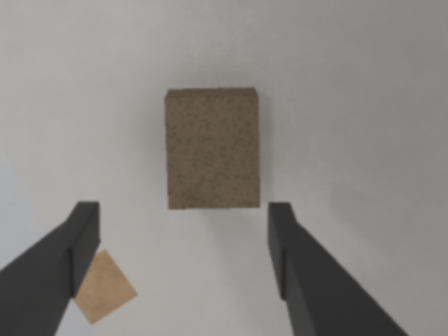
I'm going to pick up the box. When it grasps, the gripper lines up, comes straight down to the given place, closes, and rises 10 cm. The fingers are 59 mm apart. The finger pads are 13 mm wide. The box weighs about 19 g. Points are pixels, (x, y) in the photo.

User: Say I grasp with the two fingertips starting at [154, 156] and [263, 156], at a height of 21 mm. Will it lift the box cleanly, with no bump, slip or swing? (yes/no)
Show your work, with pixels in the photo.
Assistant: Way in: clear.
The fingers overlap it by 4 mm from their tips.
Width at the pads: 49 mm
Once gripped, the pads press on it head-on.
Weight: about 19 g
Center of mass: [212, 146], 3 mm horizontally from the middle of where it's gripped
The pads can hold that.
Answer: yes
